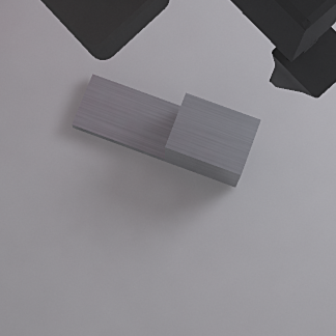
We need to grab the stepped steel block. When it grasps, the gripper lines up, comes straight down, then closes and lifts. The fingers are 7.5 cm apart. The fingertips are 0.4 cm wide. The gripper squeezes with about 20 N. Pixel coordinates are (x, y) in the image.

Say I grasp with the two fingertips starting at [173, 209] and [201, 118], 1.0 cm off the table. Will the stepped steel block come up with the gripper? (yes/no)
no
